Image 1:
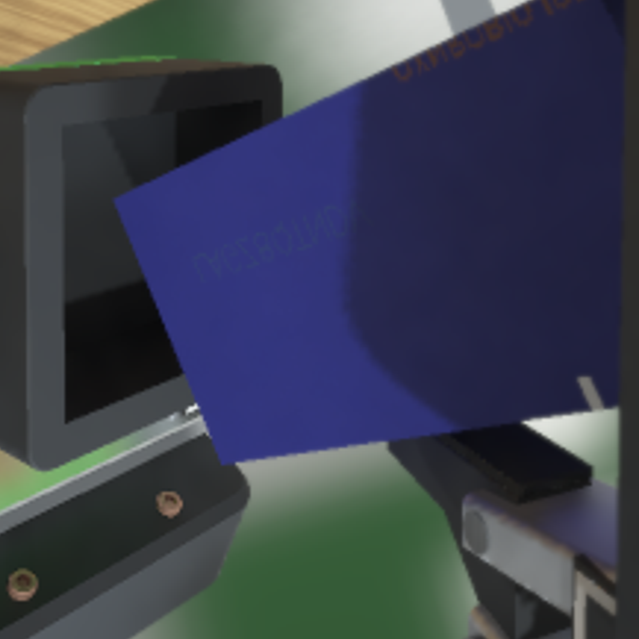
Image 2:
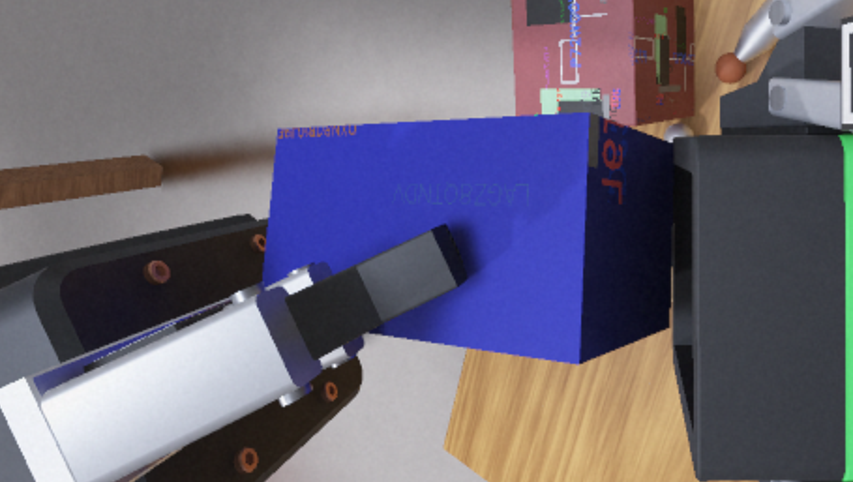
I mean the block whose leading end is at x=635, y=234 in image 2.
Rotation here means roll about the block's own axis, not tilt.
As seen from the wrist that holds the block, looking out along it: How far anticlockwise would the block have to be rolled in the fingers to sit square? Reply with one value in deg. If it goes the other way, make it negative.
-8
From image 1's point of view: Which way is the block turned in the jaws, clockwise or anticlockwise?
Anticlockwise
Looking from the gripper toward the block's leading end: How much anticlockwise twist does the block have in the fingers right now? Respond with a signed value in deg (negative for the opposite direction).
8
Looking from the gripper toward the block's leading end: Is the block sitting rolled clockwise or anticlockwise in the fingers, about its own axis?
Anticlockwise
